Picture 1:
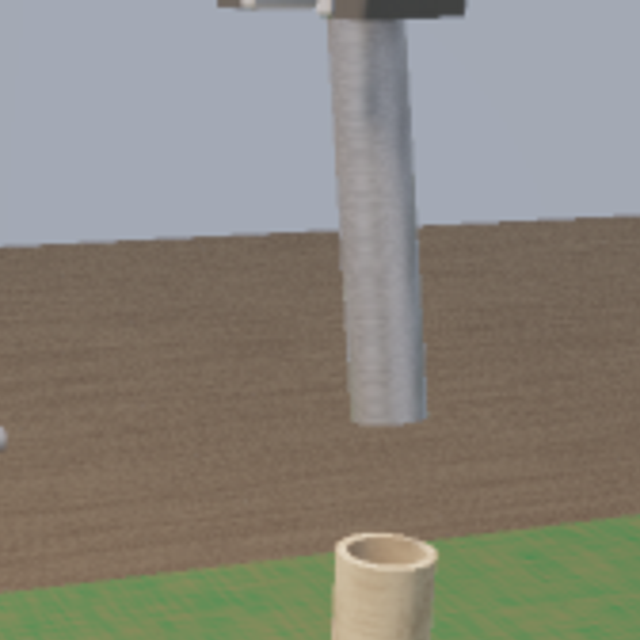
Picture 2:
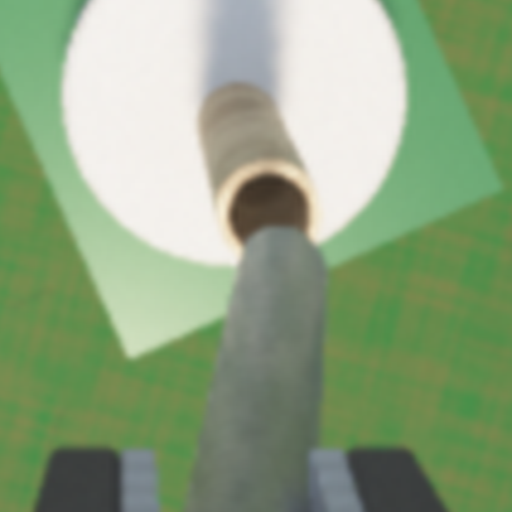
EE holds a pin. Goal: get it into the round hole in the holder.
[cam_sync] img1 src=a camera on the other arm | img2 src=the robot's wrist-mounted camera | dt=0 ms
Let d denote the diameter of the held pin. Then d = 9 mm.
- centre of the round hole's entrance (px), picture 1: (386, 551)
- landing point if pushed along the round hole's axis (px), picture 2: (264, 216)
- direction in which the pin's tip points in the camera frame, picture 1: [0.08, 0.99, 0.12]
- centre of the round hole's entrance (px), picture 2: (269, 214)
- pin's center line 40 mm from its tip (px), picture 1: (369, 78)
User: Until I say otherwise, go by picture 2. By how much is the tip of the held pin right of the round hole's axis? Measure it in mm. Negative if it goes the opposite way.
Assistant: -0.6
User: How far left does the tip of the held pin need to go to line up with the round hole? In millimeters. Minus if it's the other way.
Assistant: -0.6
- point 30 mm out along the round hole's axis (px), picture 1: (401, 309)
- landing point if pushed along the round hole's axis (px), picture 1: (381, 550)
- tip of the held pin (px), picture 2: (282, 270)
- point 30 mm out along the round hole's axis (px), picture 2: (306, 320)
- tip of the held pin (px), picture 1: (389, 418)
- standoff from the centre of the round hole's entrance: 16.7 mm
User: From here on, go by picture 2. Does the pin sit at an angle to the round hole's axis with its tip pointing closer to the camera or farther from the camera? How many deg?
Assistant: farther, 3°
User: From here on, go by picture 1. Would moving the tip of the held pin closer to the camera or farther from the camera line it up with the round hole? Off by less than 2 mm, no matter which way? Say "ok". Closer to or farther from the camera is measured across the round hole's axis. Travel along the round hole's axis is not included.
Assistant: ok
